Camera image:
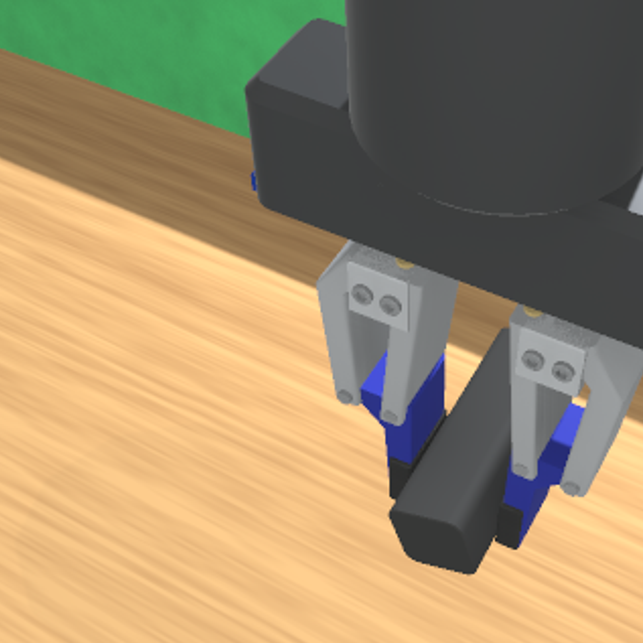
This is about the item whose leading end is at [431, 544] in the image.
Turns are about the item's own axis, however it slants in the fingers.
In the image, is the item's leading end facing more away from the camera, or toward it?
toward
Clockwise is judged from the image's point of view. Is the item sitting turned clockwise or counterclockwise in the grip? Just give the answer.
counterclockwise
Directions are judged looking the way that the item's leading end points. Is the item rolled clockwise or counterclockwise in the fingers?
clockwise
